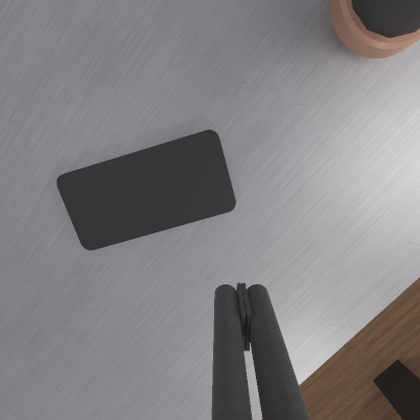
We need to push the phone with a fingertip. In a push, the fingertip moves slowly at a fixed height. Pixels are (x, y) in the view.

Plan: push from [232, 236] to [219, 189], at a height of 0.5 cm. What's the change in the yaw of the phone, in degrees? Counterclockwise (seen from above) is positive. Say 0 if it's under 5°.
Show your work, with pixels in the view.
In the view, it goes mostly up.
The center of mass is at [148, 193].
The push's line passes right of the center of mass.
Pushing up, right of the center of mass, turns it counterclockwise.
Answer: 16
